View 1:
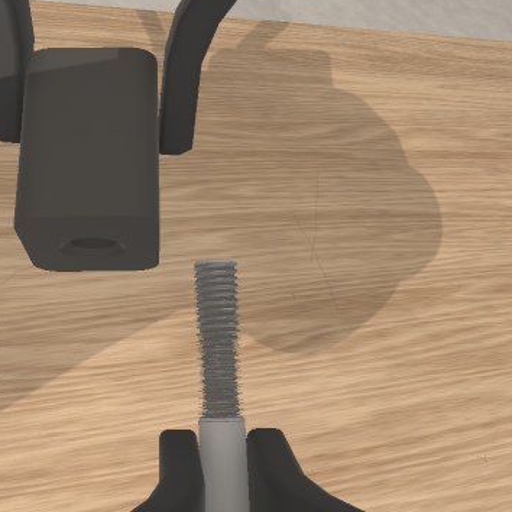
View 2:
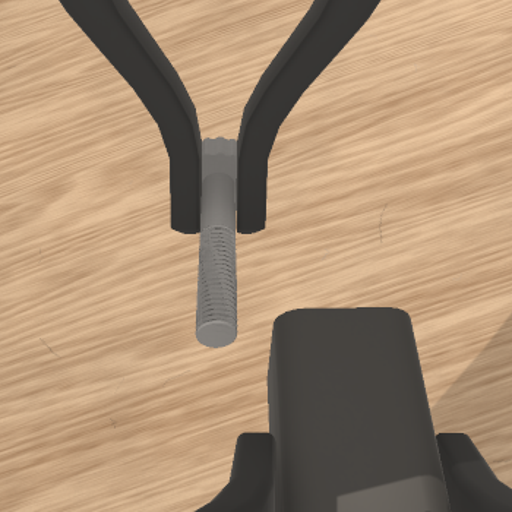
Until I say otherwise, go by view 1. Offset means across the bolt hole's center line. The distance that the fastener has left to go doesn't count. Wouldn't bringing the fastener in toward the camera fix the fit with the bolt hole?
No
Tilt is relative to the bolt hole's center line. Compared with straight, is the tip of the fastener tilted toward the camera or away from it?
The tip is tilted 8° toward the camera.
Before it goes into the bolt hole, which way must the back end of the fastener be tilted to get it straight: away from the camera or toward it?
The back end must be tilted 8° toward the camera.
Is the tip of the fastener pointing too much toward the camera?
Yes
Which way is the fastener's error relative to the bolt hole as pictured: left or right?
Right
